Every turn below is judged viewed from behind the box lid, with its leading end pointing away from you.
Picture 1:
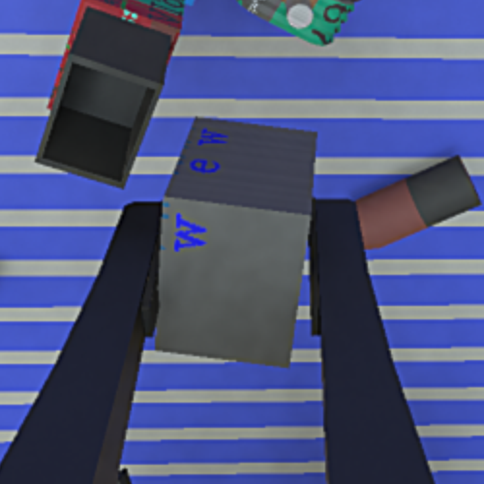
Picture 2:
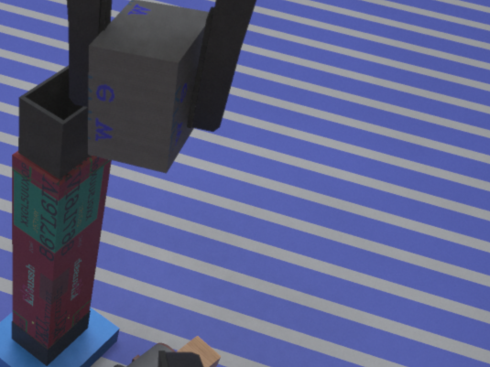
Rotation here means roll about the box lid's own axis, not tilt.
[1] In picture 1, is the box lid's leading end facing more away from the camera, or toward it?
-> away

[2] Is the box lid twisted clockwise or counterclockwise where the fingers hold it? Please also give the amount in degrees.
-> 7 degrees clockwise
